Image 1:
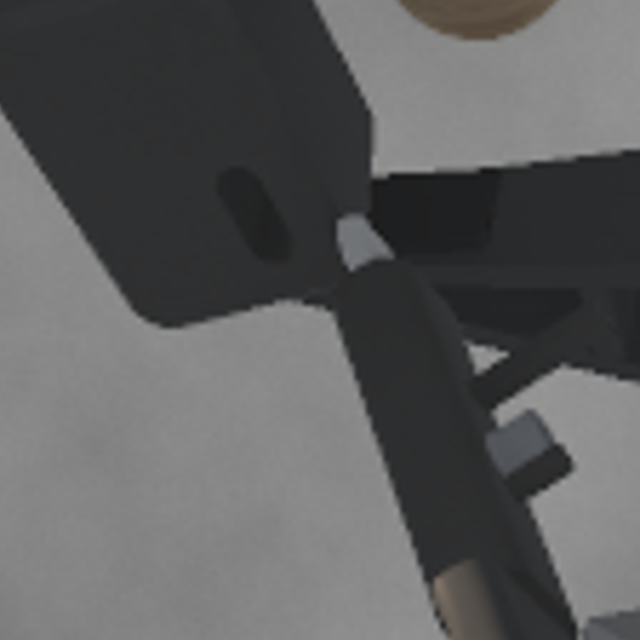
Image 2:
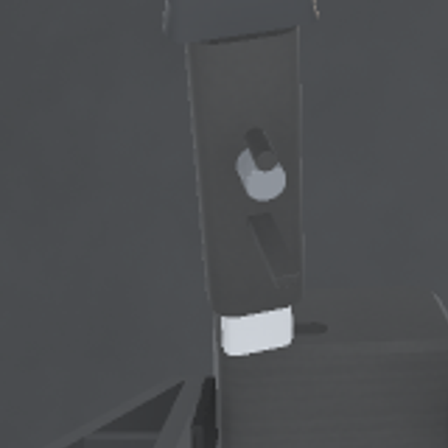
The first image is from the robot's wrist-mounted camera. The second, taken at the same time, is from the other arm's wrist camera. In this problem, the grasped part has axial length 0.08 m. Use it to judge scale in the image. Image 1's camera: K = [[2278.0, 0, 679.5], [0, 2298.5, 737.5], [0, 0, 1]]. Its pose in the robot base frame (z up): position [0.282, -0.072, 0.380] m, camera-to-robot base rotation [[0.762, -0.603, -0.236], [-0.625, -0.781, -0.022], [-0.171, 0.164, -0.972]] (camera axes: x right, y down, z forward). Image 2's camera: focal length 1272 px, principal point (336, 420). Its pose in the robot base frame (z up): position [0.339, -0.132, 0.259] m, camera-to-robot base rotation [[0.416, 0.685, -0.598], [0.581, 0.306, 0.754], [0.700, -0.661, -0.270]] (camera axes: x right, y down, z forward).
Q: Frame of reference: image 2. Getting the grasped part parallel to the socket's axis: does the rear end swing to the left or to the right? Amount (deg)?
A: 1 degree right
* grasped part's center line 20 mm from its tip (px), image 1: (440, 437)
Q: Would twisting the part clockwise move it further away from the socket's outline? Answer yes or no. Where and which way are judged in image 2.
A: No
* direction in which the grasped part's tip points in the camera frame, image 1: [-0.31, -0.73, 0.61]
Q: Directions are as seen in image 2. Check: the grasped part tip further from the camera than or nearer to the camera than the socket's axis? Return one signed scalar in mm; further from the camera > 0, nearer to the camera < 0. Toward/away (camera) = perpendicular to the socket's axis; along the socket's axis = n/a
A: -7
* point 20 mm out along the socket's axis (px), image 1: (225, 418)
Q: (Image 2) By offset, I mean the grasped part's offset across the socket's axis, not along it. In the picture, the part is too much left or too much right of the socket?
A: Too much left
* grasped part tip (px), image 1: (371, 251)
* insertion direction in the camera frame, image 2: [-0.02, 0.88, 0.47]
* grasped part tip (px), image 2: (258, 344)
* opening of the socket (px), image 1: (255, 216)
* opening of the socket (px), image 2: (290, 329)
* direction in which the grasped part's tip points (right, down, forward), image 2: [0.00, 0.71, 0.70]
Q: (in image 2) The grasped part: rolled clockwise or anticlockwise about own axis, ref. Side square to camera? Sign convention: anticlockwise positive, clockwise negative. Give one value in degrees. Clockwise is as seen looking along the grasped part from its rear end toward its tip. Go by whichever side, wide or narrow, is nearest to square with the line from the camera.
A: 13
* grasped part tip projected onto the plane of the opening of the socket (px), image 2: (258, 356)
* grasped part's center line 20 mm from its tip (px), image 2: (249, 190)
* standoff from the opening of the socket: 1 mm
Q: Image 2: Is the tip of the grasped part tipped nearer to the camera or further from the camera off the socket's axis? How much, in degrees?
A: 17 degrees further
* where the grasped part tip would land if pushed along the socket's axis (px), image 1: (373, 237)
